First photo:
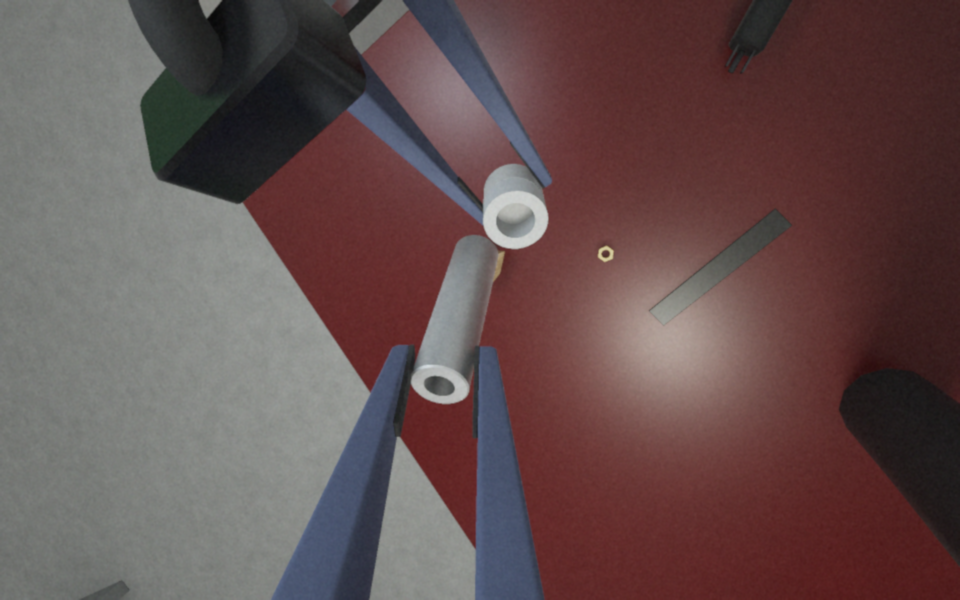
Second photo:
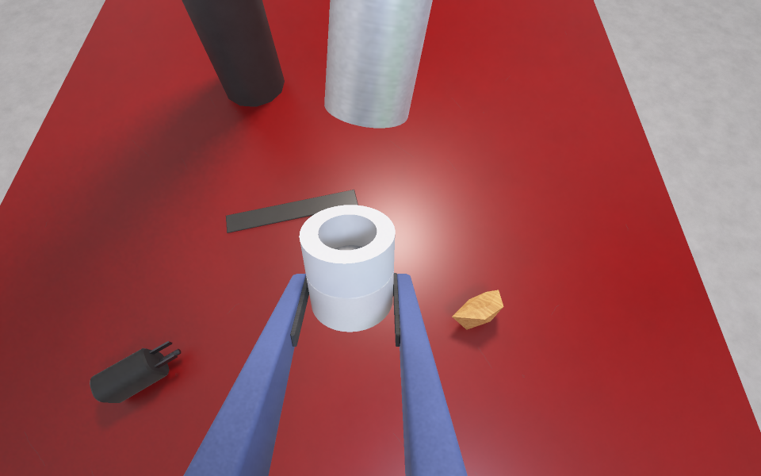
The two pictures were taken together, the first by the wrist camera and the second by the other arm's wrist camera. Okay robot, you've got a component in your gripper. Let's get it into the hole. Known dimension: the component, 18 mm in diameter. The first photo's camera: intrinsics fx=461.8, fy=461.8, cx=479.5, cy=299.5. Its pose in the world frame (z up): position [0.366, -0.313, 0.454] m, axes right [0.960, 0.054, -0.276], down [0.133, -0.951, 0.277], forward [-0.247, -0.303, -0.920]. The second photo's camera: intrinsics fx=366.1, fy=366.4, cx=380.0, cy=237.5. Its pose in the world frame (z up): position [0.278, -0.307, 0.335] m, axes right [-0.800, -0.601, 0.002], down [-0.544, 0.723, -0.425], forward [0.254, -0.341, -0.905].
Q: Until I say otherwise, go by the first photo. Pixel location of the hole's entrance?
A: (515, 221)

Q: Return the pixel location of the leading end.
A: (476, 253)

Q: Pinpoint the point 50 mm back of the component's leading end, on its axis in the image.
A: (451, 342)

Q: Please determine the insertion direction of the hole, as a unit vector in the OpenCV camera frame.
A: [0.01, -0.62, 0.78]

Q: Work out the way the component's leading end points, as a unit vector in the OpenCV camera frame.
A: [0.16, -0.66, 0.74]

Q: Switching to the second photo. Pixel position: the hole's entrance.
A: (347, 231)

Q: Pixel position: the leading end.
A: (366, 109)

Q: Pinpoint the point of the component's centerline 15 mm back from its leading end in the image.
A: (377, 30)

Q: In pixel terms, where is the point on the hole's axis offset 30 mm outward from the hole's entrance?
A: (341, 149)

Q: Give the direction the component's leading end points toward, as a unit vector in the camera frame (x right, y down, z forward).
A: [-0.15, 0.74, 0.65]

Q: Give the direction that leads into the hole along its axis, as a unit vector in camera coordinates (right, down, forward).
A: [0.00, 0.78, 0.62]

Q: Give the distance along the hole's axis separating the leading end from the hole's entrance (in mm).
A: 48.8 mm

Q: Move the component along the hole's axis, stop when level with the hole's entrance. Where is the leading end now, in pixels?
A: (370, 273)

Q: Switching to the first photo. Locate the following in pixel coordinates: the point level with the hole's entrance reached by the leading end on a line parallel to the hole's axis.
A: (478, 199)

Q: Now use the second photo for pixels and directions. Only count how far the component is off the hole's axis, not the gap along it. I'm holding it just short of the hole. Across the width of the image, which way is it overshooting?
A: To the right.

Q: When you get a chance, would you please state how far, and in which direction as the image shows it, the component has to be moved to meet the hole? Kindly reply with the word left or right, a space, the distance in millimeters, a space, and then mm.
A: left 6.6 mm

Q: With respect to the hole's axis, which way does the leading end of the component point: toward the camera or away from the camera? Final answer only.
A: Away

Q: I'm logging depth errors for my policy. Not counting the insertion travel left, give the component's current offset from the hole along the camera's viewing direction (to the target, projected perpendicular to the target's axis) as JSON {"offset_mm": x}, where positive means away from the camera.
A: {"offset_mm": -21.1}

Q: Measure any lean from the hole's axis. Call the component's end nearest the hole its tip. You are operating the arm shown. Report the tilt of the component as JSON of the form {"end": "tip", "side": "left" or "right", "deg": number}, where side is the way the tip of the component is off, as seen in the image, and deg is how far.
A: {"end": "tip", "side": "left", "deg": 8}

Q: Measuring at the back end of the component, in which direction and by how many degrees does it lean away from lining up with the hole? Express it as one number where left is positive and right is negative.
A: -8°

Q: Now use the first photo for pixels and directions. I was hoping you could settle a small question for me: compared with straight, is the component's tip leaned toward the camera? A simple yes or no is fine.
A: Yes

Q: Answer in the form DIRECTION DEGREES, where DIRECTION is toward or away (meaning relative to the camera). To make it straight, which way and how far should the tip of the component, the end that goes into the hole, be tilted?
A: away 3
